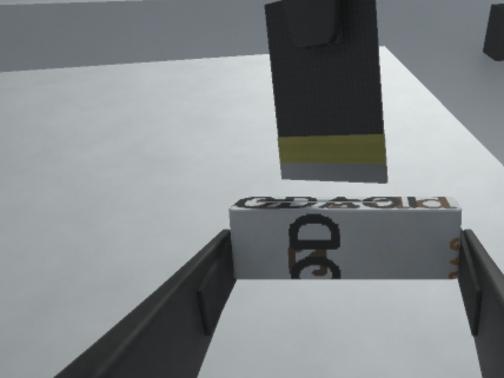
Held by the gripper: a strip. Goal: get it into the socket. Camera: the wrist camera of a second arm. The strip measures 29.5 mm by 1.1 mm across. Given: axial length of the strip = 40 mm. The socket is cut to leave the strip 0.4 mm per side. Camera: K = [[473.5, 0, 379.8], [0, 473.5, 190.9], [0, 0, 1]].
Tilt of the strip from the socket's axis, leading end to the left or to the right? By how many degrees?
3° right
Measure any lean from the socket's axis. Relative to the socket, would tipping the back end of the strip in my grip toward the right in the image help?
Yes
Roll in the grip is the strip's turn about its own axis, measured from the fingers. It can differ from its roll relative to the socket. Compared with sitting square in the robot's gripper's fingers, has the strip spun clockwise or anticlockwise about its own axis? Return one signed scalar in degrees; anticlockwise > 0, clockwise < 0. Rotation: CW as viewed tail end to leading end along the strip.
2
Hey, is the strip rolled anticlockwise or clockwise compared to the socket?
clockwise
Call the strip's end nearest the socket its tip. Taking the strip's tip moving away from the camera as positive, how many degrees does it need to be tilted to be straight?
4°
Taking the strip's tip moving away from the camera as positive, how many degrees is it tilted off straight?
-4°
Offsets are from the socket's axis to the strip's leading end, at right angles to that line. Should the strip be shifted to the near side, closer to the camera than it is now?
No
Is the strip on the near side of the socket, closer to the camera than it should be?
Yes
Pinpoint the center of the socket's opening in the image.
(321, 201)
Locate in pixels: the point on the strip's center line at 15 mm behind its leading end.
(325, 112)
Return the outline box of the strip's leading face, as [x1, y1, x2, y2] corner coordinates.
[282, 178, 387, 183]
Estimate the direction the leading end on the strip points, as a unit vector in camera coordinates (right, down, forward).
[0.07, 0.98, 0.17]
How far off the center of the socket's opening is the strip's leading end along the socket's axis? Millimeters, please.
5.4 mm
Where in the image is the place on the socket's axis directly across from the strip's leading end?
(321, 178)
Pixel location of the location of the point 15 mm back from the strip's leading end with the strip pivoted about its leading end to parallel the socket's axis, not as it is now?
(329, 112)
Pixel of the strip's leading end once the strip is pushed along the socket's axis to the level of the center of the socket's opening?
(331, 204)
